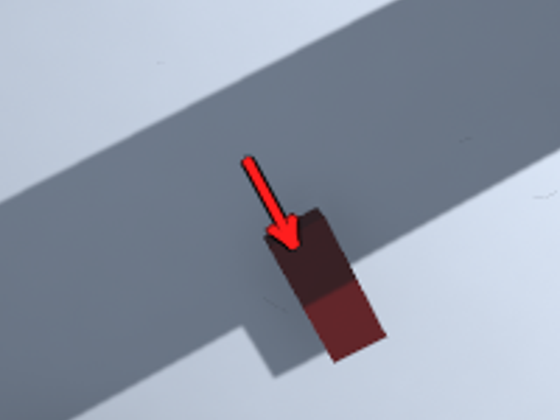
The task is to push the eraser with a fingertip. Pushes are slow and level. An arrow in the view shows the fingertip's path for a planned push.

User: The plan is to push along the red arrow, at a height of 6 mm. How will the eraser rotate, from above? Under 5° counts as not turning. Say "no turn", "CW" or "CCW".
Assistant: no turn
